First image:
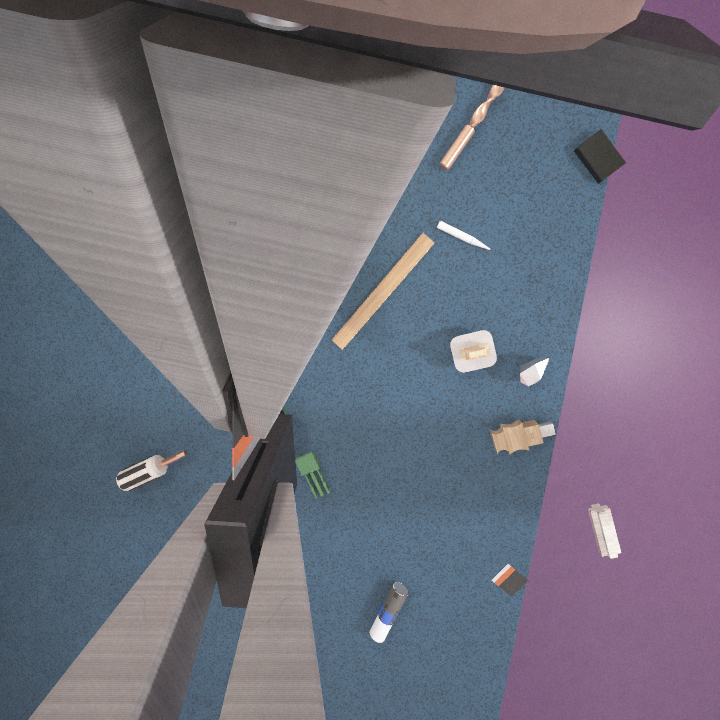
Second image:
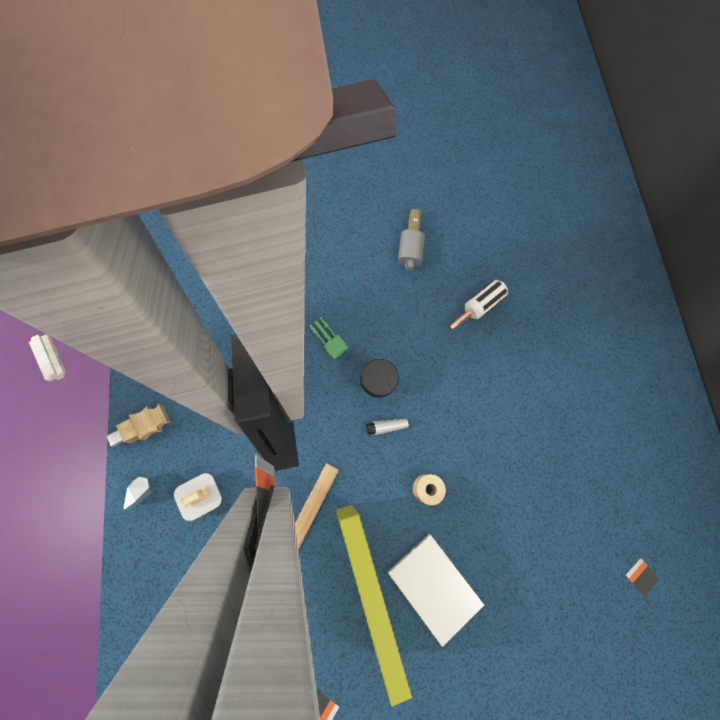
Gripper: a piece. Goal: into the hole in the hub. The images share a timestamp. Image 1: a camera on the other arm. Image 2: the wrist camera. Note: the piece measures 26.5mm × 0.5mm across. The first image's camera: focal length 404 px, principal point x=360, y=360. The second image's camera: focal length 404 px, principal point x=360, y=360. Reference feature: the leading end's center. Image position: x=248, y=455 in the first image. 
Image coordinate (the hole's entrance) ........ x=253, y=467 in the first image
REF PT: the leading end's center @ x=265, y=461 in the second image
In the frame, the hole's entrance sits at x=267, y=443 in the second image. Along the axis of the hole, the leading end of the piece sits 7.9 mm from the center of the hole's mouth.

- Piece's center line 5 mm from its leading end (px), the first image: x=248, y=441
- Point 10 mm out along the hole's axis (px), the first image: x=249, y=442
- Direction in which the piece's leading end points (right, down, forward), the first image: [-0.09, 0.95, 0.29]
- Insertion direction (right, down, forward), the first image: [-0.01, 0.90, 0.43]
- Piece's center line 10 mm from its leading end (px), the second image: x=266, y=489
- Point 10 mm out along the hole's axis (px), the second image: x=269, y=469
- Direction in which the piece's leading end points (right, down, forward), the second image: [-0.14, -0.91, 0.39]
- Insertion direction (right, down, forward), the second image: [-0.20, -0.82, 0.53]
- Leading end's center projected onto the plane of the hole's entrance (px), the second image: x=263, y=440
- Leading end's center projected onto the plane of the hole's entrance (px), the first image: x=251, y=475
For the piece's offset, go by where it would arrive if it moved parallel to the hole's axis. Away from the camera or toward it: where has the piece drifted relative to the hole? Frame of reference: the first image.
Toward it
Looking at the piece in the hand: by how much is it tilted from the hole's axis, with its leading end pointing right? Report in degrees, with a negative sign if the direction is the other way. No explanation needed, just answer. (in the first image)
-7.2
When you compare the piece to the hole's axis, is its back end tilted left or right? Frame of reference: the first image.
Right
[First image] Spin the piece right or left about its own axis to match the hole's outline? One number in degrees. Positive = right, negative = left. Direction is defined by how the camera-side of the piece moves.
-0.6
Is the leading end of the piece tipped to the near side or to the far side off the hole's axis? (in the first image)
Near side
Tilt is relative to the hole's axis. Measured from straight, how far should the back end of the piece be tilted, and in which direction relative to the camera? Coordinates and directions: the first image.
6.8°, toward the camera
